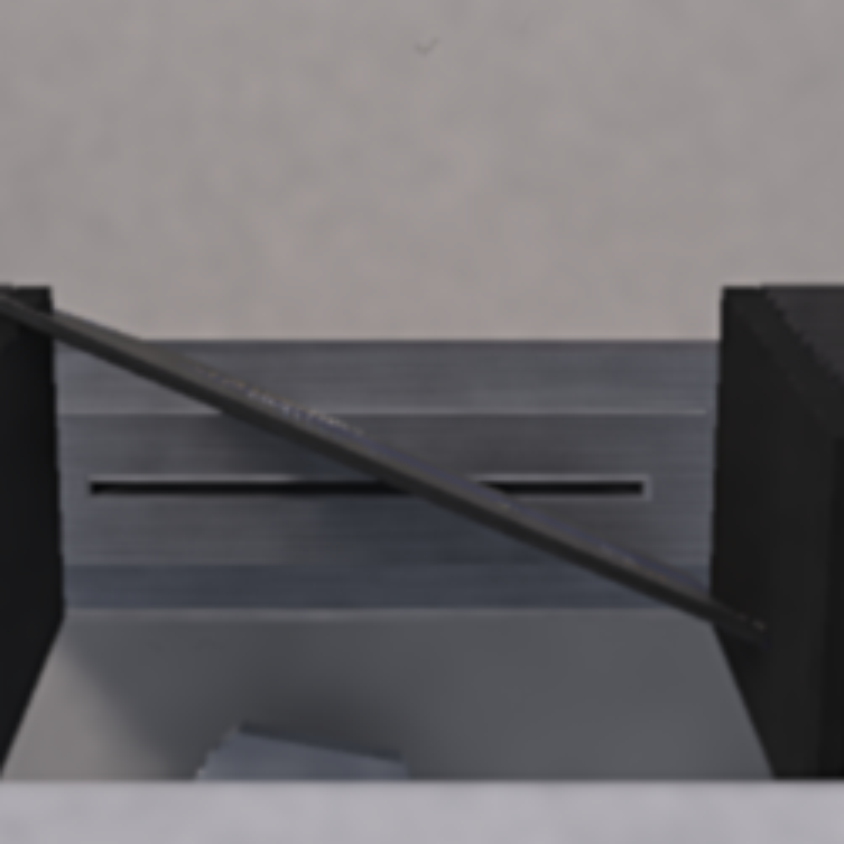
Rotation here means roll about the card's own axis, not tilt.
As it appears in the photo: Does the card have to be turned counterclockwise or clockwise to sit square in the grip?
counterclockwise

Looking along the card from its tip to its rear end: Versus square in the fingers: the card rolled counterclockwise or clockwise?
counterclockwise

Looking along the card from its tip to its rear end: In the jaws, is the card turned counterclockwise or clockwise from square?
counterclockwise
